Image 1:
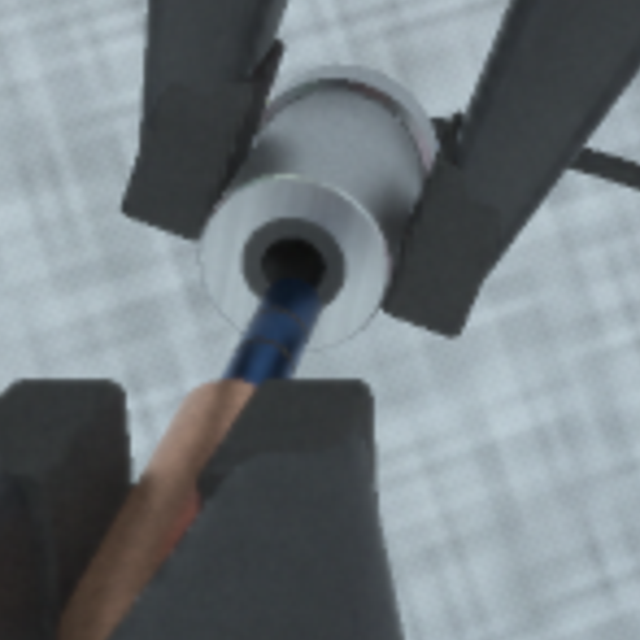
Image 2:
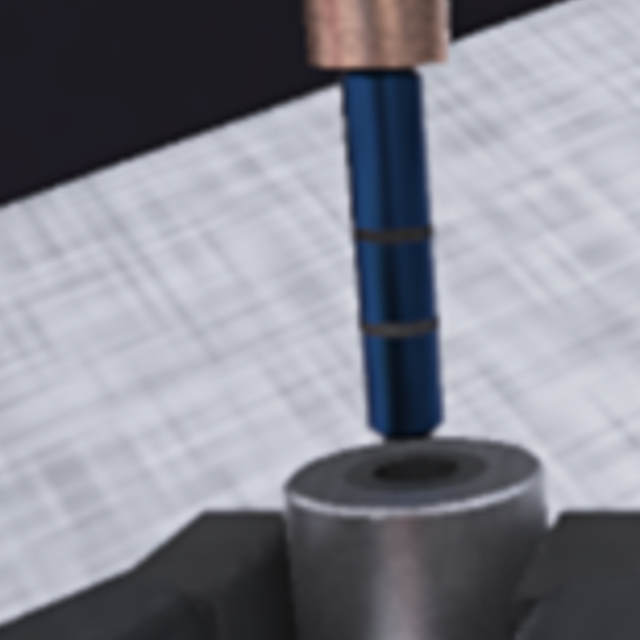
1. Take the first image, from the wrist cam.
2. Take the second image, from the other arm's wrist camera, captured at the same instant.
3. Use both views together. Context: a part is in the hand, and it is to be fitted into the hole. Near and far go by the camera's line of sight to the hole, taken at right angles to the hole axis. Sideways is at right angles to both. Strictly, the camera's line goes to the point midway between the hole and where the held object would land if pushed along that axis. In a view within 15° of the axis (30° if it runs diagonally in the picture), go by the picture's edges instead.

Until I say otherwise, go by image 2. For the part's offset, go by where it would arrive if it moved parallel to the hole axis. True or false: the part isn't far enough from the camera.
False
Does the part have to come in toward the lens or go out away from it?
in
